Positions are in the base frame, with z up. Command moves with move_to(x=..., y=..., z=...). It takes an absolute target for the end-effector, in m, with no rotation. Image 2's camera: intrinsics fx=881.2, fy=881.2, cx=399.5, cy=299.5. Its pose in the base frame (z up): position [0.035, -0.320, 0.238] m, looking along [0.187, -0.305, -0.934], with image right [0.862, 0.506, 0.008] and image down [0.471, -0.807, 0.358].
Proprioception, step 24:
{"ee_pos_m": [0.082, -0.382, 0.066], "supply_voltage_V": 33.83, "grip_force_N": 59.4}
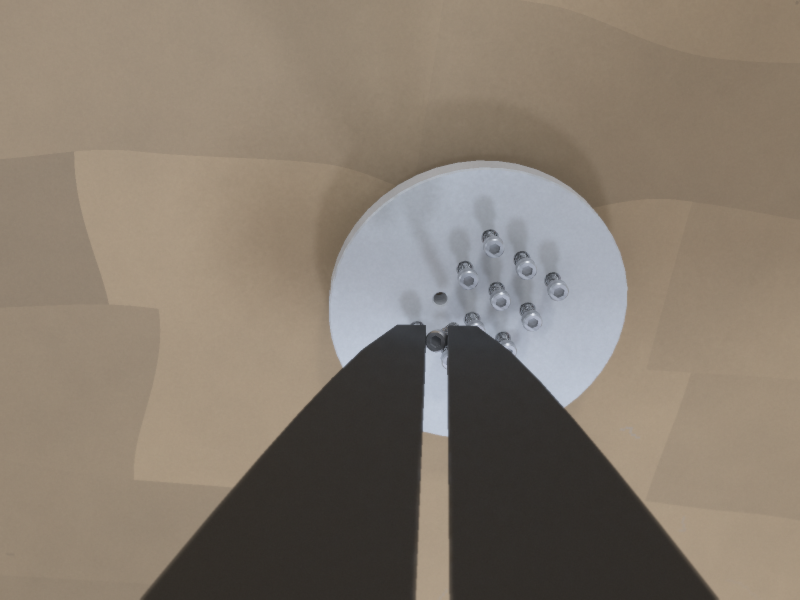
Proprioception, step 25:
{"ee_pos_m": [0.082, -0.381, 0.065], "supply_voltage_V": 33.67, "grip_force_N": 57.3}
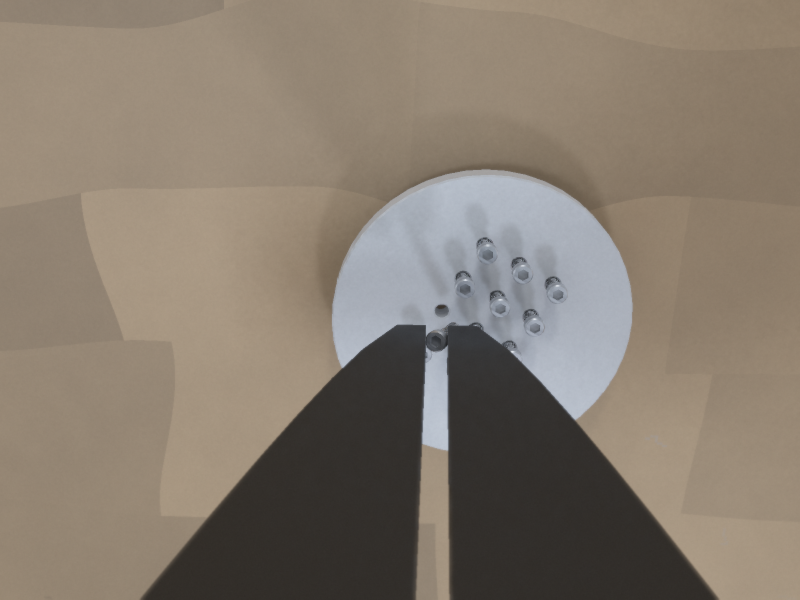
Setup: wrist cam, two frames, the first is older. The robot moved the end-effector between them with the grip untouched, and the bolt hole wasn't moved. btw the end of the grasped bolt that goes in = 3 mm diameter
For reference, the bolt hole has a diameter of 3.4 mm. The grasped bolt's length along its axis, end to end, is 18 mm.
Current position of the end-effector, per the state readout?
[0.082, -0.381, 0.065]

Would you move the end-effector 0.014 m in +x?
move_to(x=0.096, y=-0.381, z=0.065)

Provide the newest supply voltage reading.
33.67 V

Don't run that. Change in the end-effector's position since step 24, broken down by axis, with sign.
[0.000, 0.001, -0.001]
